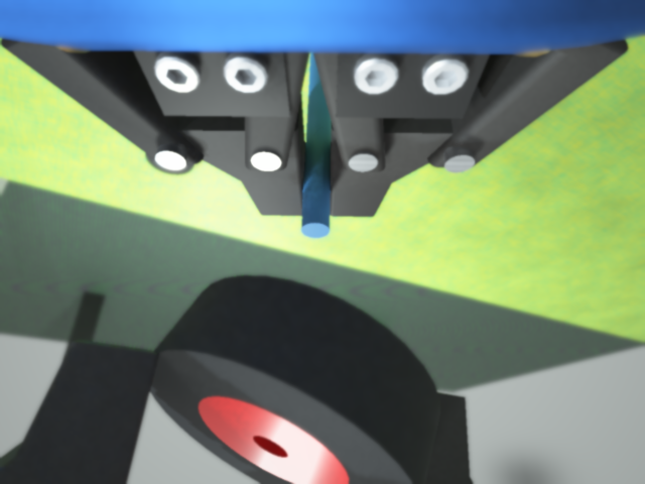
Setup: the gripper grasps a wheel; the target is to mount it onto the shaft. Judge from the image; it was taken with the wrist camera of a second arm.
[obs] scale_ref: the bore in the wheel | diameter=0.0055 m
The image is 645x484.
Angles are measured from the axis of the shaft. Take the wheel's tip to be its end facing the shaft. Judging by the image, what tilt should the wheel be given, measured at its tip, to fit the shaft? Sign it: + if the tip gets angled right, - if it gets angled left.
-22°
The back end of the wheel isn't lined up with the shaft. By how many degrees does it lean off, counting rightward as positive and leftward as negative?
-22°
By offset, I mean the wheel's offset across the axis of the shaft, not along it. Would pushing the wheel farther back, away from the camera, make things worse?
Yes
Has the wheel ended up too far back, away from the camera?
Yes
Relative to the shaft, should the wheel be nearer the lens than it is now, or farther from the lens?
Nearer
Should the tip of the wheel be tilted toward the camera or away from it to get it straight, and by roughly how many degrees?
Toward the camera, 15°
